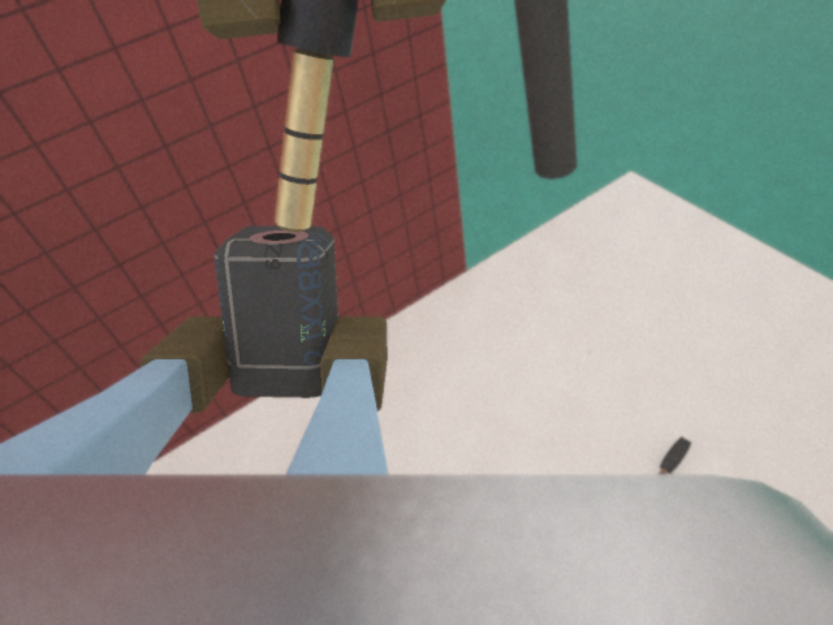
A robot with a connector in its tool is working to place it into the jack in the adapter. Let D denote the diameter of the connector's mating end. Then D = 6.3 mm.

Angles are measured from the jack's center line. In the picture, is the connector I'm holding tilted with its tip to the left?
Yes
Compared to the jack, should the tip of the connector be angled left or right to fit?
Right.
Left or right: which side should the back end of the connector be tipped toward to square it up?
Left
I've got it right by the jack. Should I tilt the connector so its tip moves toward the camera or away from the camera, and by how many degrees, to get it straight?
Tip toward the camera, 7.5°
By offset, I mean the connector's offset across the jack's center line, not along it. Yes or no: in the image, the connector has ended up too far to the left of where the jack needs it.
No
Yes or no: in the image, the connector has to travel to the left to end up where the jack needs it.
Yes
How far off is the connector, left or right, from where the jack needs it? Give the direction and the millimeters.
2 mm right
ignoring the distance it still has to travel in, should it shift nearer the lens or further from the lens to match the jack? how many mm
further from the lens, 10 mm
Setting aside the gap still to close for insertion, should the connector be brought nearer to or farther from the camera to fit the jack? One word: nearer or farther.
farther
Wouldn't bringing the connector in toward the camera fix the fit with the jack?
No
